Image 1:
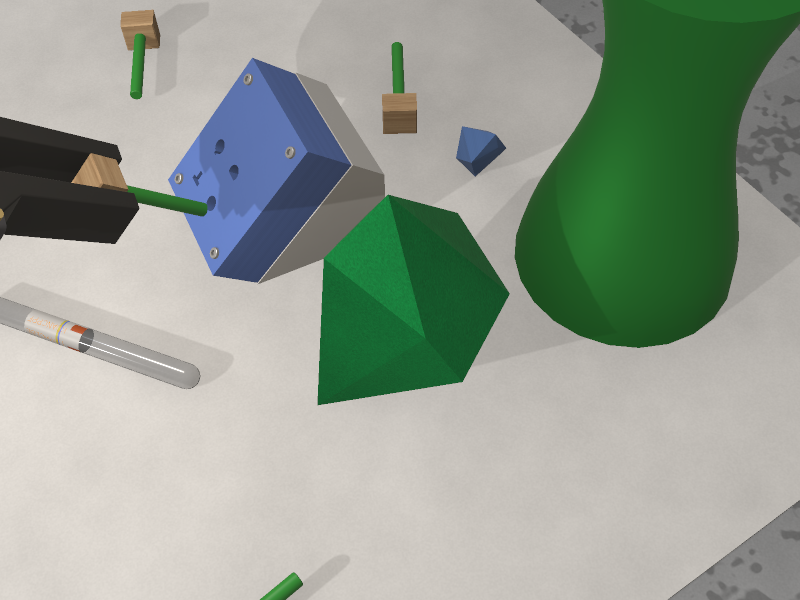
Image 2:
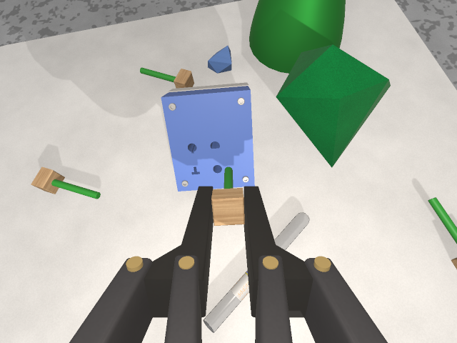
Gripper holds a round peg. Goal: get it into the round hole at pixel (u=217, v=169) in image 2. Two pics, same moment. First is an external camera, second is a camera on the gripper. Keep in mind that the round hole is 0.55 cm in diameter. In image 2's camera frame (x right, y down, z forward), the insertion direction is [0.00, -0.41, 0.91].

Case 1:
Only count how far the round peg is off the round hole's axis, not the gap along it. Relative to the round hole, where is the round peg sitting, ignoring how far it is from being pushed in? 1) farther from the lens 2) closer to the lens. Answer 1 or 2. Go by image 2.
2
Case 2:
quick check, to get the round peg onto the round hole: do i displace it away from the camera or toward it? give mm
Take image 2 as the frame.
away from the camera, 3 mm
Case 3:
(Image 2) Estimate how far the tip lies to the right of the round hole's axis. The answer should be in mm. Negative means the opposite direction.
7
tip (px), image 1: (203, 209)
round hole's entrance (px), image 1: (211, 203)
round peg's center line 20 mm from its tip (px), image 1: (153, 198)
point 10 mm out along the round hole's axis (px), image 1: (187, 197)
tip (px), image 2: (228, 170)
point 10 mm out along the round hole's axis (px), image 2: (216, 176)
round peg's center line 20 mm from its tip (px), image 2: (228, 186)
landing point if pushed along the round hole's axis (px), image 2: (228, 165)
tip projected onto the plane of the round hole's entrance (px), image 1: (220, 213)
